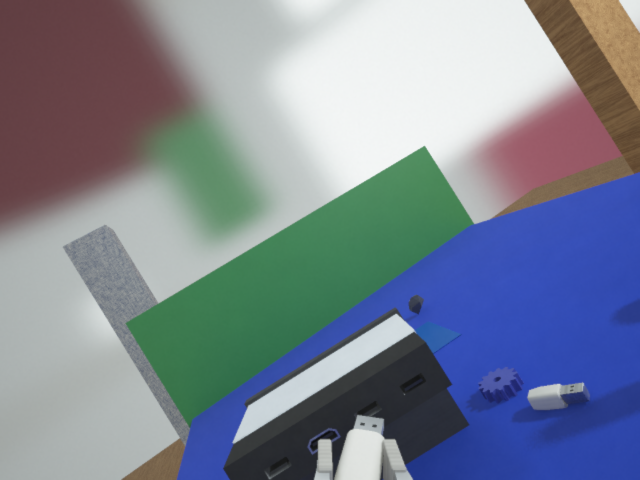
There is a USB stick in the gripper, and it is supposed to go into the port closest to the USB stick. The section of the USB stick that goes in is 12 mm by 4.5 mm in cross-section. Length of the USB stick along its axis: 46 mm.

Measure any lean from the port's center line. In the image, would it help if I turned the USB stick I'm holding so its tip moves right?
No
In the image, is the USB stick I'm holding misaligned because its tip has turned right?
Yes
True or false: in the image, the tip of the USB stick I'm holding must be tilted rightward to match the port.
False
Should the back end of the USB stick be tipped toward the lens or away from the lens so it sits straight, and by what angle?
Toward the lens, 9°
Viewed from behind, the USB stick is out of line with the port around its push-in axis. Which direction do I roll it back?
Counterclockwise
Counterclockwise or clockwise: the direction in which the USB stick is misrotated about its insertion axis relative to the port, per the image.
clockwise
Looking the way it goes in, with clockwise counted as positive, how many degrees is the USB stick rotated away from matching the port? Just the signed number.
+31
